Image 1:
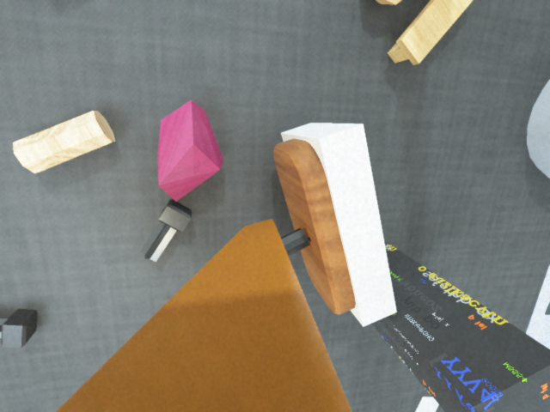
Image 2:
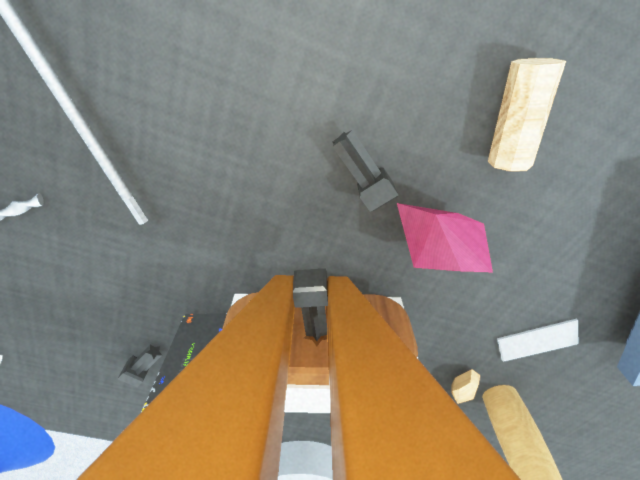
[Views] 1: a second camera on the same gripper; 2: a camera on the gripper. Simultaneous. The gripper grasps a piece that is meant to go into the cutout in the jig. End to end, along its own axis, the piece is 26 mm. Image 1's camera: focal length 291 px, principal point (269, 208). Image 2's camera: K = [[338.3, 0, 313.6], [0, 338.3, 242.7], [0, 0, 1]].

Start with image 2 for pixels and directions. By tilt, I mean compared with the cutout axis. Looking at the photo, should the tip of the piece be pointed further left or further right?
It should be pointed further left.
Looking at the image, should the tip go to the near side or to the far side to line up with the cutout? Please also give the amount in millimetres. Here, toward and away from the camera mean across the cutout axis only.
near side, 1 mm
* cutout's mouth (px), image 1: (307, 235)
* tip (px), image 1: (305, 235)
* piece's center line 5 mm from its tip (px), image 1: (293, 241)
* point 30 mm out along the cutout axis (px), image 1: (234, 263)
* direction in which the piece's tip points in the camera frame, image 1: [0.89, -0.44, 0.08]
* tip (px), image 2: (316, 332)
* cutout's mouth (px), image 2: (316, 335)
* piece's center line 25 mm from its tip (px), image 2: (309, 279)
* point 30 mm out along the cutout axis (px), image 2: (318, 270)
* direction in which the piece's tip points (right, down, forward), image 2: [0.10, 0.82, 0.56]
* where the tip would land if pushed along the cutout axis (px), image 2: (316, 333)
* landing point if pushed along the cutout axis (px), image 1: (306, 235)
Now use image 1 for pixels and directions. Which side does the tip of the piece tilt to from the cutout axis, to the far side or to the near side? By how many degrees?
near side, 3 degrees
